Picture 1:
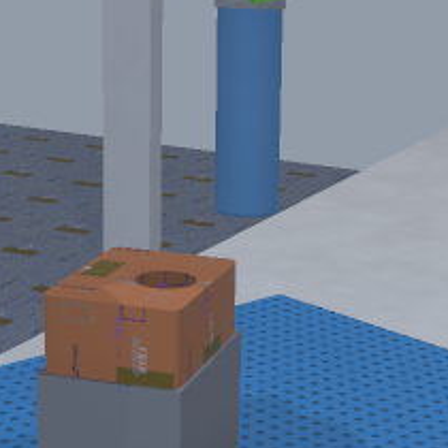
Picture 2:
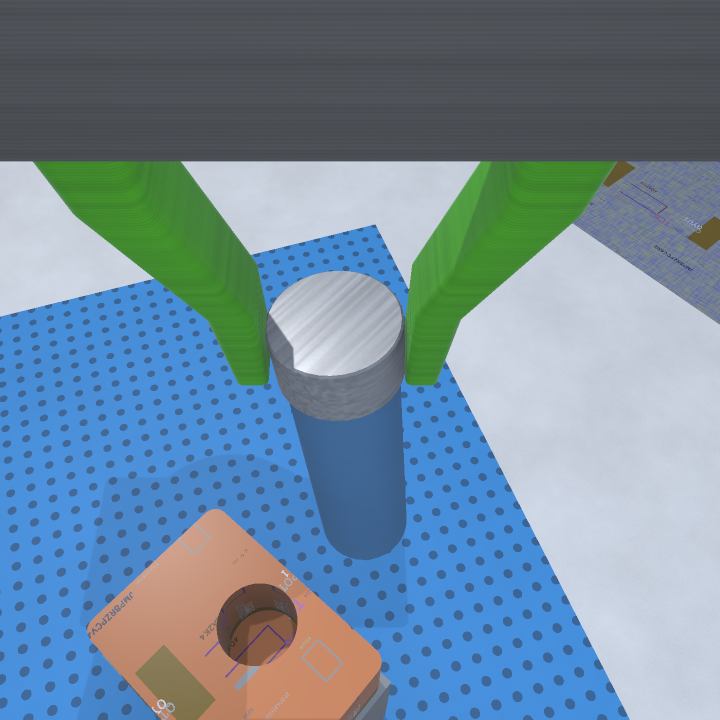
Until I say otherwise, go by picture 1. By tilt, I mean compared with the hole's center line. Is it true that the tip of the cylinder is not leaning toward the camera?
No

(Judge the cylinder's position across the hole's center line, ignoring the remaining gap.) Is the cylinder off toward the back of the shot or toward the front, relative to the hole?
Toward the front

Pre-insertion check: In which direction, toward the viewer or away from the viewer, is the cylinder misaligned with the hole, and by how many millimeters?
Toward the viewer, 26.5 mm

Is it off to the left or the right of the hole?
right
